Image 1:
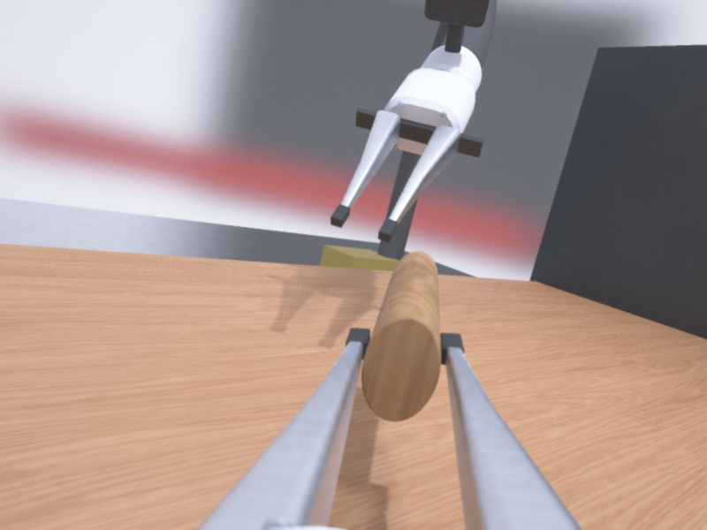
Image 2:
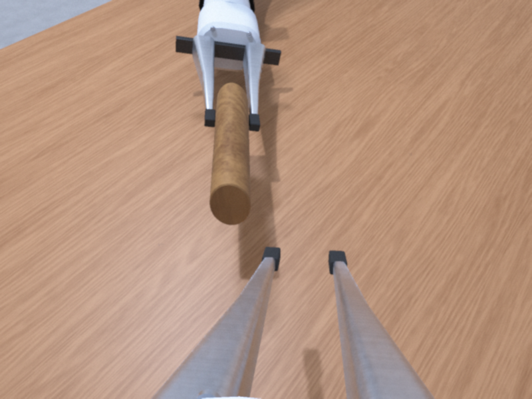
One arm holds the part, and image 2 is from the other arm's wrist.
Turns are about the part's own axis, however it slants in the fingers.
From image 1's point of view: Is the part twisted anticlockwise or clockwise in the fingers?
clockwise
